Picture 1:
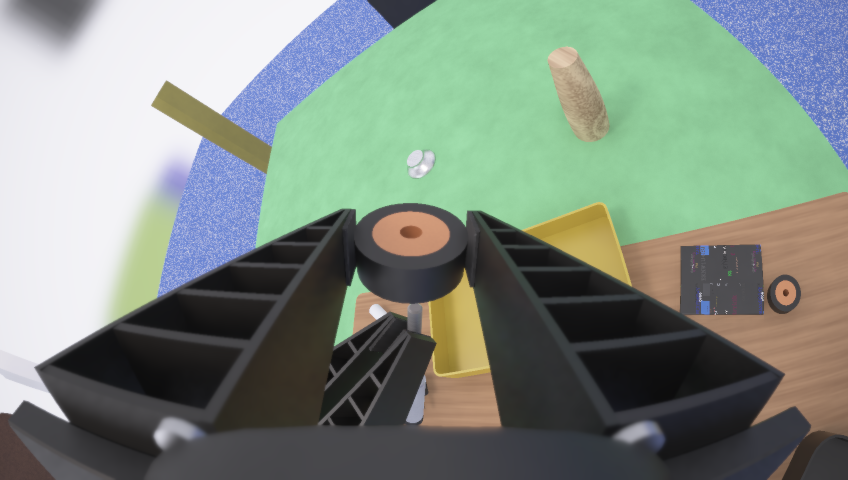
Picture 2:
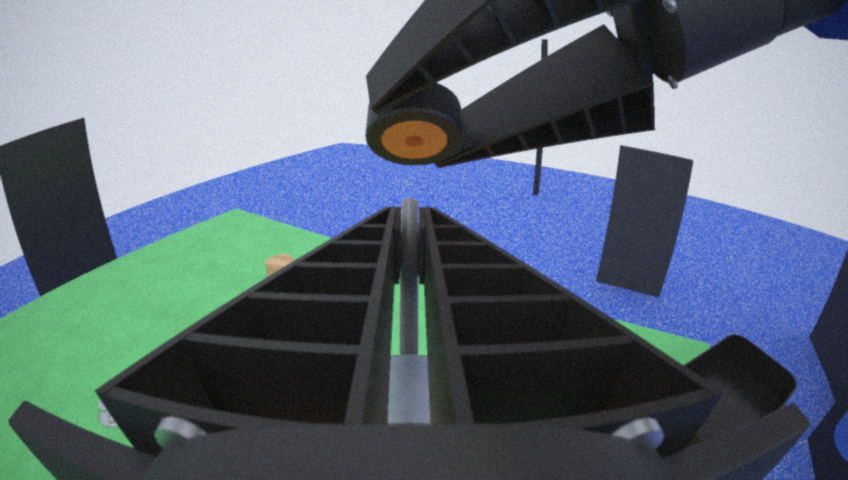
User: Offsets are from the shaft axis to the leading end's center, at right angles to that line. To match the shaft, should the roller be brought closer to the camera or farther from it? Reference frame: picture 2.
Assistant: Farther
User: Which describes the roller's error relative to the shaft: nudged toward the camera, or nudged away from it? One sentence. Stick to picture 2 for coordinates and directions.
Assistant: It's nudged toward the camera.
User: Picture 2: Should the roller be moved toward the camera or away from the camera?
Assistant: away from the camera
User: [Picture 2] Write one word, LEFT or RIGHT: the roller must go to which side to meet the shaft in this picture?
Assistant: LEFT
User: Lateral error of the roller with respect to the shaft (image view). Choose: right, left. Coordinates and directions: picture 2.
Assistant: Right
